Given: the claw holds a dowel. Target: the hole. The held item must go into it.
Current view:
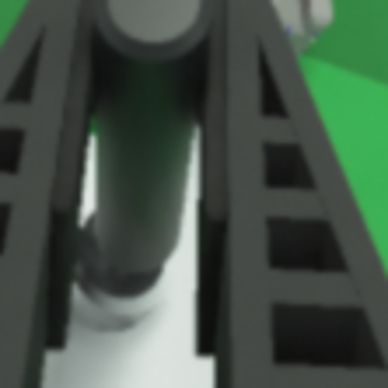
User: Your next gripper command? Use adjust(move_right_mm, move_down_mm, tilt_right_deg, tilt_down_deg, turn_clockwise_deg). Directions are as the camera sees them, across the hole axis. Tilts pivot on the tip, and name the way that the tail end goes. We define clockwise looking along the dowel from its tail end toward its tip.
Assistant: adjust(0.1, 0.0, 19, -5, 0)
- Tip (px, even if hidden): [138, 229]
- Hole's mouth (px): [122, 249]
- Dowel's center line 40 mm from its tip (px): [150, 58]
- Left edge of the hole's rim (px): [77, 241]
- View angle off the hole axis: 28°
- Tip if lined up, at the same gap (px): [139, 229]
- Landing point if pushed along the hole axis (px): [121, 249]
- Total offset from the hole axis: 0.1 mm
